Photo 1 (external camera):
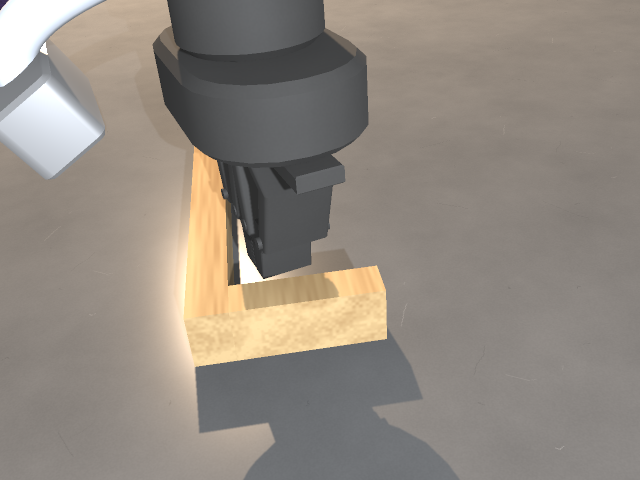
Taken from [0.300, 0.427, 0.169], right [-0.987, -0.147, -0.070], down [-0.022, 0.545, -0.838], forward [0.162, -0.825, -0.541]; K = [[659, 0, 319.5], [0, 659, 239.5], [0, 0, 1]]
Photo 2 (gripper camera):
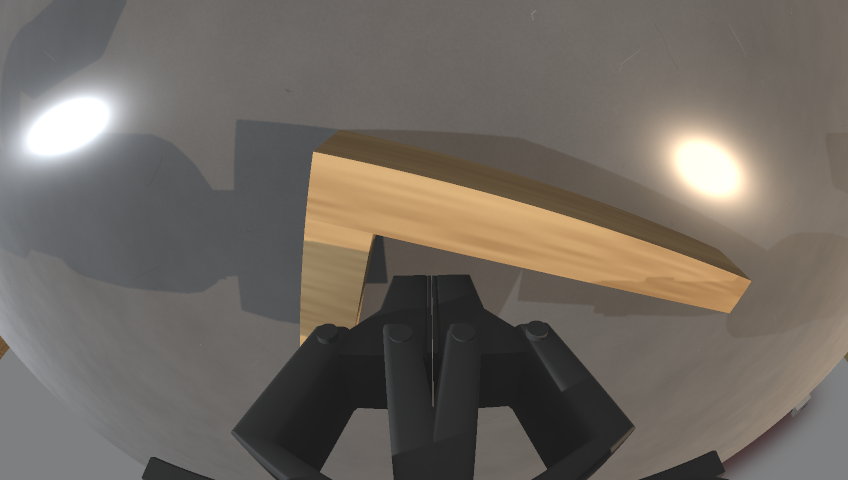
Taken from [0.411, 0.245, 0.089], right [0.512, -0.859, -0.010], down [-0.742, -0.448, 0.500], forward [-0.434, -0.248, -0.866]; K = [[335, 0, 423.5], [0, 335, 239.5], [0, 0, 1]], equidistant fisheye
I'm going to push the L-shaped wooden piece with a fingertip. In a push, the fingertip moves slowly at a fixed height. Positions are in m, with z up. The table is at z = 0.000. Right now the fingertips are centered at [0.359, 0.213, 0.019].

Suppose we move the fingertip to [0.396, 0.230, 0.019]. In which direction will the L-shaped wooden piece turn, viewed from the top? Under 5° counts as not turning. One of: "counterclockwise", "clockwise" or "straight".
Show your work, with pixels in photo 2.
The push goes from [431, 305] to [452, 161].
In photo 2, it goes mostly up.
The center of mass is at [525, 253]. Projected to the push's height, it's at [532, 268].
The push's line passes left of the center of mass.
Pushing up, left of the center of mass, turns it clockwise.
Answer: clockwise
